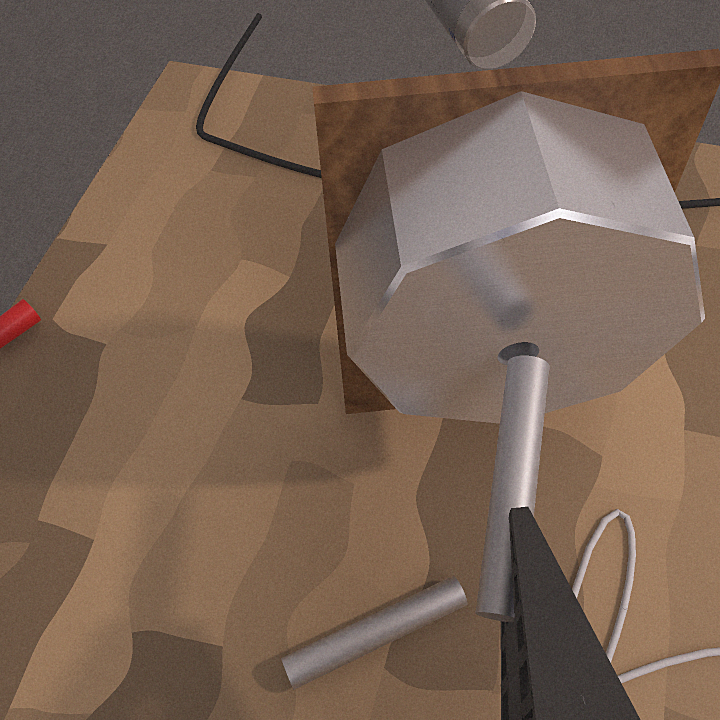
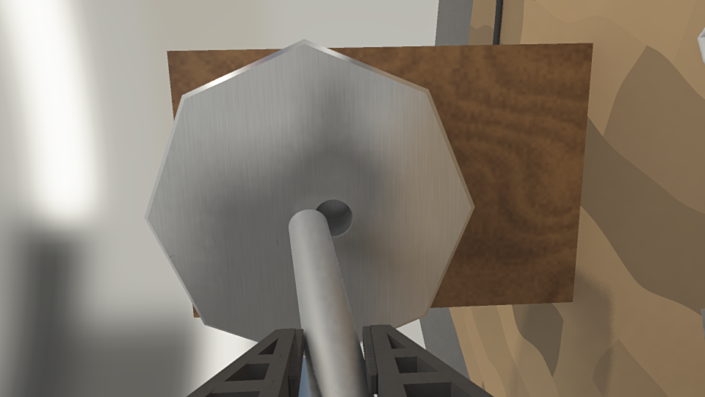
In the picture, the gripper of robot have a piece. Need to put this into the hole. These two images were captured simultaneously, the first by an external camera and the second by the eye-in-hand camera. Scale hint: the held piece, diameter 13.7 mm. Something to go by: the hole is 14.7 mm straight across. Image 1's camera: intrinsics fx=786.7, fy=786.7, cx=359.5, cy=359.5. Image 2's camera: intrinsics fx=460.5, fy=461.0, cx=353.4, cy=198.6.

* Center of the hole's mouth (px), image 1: (518, 354)
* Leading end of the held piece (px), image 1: (528, 364)
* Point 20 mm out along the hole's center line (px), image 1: (530, 403)
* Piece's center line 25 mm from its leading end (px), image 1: (520, 434)
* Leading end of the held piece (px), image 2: (308, 226)
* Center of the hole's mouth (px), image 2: (333, 218)
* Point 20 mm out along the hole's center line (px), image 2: (333, 233)
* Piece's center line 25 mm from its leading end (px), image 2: (316, 269)
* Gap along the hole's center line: 10 mm
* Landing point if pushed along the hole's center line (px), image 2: (309, 219)
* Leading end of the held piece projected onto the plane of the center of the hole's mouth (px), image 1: (522, 339)

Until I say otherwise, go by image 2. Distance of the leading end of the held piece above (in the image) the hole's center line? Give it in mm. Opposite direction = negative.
0

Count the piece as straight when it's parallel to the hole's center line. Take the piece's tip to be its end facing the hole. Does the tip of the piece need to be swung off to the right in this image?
Yes.

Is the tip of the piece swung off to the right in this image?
No.

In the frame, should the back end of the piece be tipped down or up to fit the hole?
up

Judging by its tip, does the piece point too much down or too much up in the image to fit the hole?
up

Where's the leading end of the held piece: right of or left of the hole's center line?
Left

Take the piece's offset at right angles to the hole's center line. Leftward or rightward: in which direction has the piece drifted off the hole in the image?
Leftward
